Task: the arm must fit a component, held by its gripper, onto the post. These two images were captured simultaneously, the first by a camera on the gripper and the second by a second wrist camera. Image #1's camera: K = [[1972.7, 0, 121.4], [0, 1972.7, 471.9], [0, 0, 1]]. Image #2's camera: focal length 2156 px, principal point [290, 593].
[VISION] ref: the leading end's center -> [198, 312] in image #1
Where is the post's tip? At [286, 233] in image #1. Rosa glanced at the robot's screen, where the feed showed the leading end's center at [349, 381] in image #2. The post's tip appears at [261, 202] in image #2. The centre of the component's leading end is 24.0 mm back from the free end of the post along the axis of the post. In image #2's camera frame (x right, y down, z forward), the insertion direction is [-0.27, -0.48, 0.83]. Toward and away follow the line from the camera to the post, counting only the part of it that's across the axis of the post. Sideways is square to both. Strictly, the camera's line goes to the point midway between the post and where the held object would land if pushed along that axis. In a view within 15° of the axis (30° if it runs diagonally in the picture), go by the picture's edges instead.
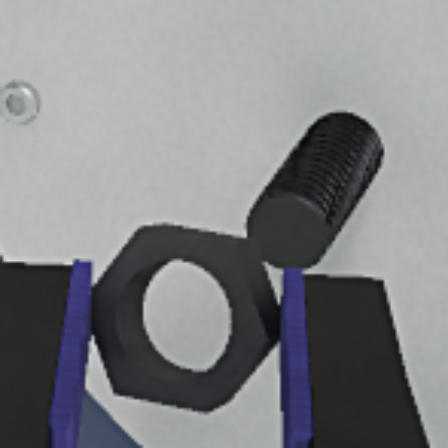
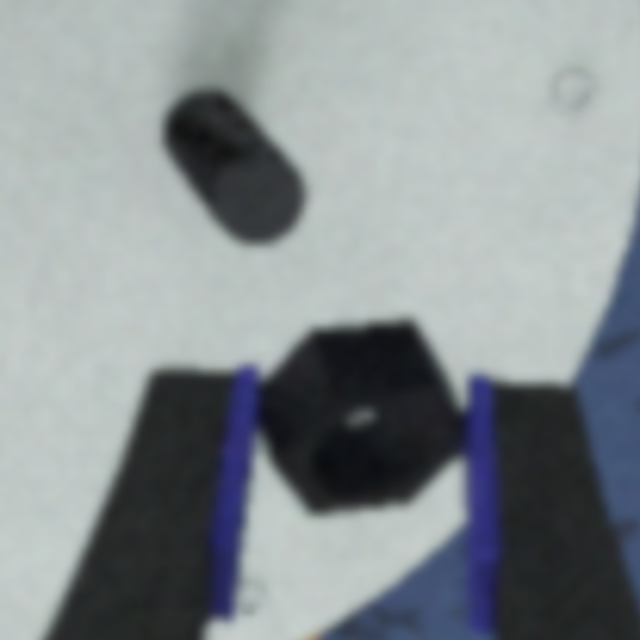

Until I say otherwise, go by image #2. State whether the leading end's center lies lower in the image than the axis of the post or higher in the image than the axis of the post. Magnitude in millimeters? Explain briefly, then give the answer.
Leading end at [349, 381], post at [261, 202]
Gap along the axis ≈ 24.0 mm
Pushed straight on, it lands at [259, 261]
Its miss has a component of 59.7 px toward the bottom of the picture
Scale that way ≈ 11.88 px/mm
Offset = 59.7 / 11.88 = 5.0 mm
So: lower, 5.0 mm
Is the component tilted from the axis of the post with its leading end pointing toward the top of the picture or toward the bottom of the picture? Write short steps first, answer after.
Leading end at [349, 381]
10 mm back along its center line: [385, 489]
If it were straight, that would be at [393, 441]
The difference has a component of 53.1 px toward the bottom of the picture
At about 13.18 px/mm, that's 53.1 / 13.18 = 4.0 mm
Its back end leans asin(4.0 / 10) = 24° that way, so its leading end points toward the top of the picture
So: up
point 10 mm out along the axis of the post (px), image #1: [250, 285]
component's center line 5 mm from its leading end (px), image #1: [179, 318]
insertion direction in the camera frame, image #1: [0.36, -0.53, 0.76]
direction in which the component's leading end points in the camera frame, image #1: [0.31, -0.16, 0.94]
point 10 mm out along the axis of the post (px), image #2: [296, 246]
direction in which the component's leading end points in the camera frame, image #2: [-0.23, -0.79, 0.56]
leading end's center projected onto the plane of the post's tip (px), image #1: [290, 182]
